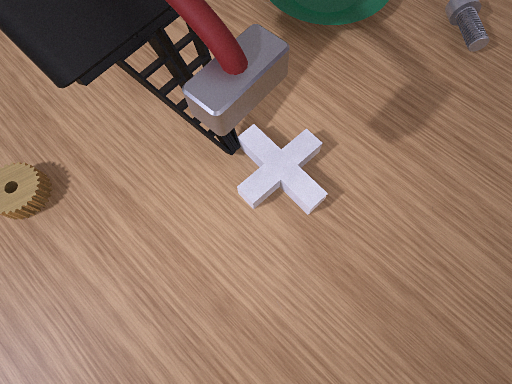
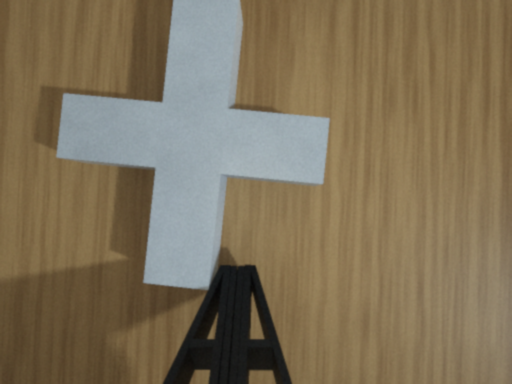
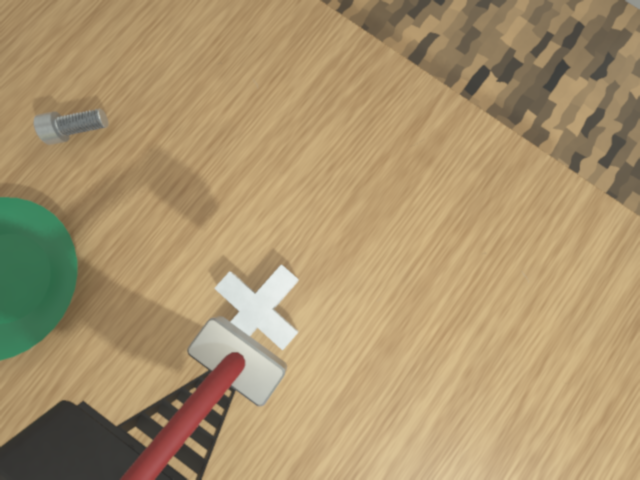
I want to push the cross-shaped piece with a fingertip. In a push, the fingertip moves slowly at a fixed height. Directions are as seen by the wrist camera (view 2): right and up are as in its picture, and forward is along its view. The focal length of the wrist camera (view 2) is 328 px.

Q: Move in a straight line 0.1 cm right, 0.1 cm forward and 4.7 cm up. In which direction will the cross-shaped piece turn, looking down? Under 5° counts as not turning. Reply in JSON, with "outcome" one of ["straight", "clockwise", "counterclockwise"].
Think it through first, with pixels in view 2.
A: The push goes from [238, 275] to [241, 143].
In view 2, it goes mostly up.
The center of mass is at [197, 142].
The push's line passes right of the center of mass.
Pushing up, right of the center of mass, turns it counterclockwise.
Answer: {"outcome": "counterclockwise"}
